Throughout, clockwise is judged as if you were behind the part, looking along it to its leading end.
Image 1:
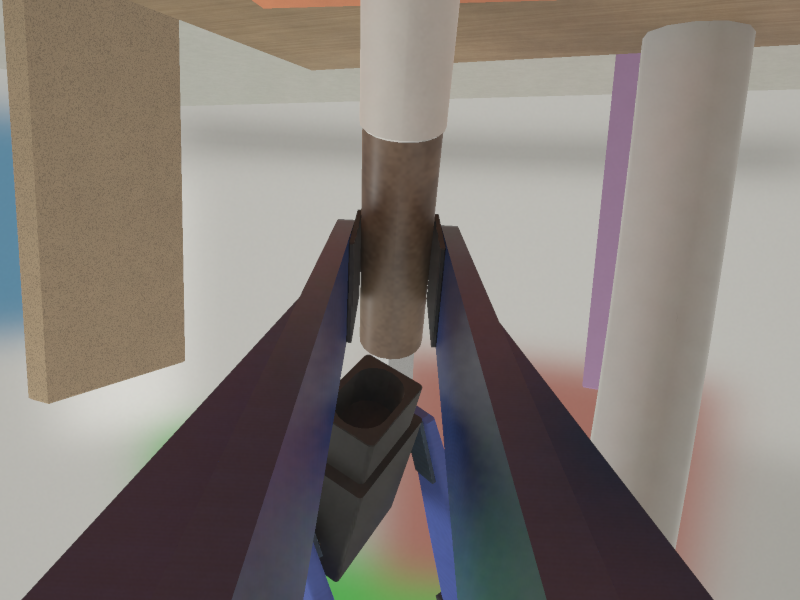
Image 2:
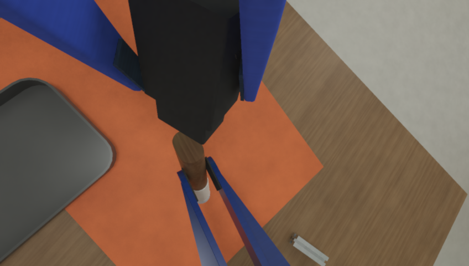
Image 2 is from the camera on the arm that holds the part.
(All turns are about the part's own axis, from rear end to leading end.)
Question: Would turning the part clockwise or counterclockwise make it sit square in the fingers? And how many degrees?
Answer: 23° counterclockwise
